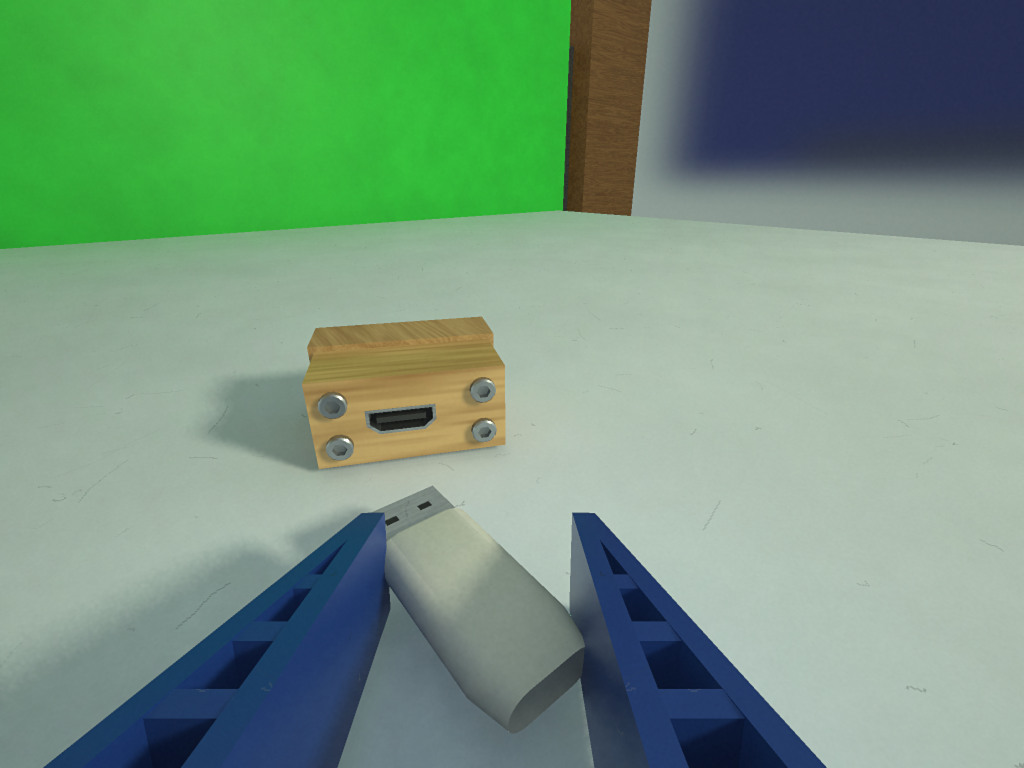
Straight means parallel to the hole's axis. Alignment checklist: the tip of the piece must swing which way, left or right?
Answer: right
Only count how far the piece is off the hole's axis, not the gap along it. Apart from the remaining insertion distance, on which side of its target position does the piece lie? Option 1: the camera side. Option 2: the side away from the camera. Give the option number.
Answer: 2
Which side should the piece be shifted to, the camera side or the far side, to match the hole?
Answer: The camera side, 3 mm.
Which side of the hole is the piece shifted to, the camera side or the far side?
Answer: The far side, 3 mm.
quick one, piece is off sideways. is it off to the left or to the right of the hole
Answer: to the left
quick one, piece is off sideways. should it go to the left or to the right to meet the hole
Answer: to the right
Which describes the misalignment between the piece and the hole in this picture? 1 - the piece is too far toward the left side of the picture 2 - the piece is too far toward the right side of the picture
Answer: 1
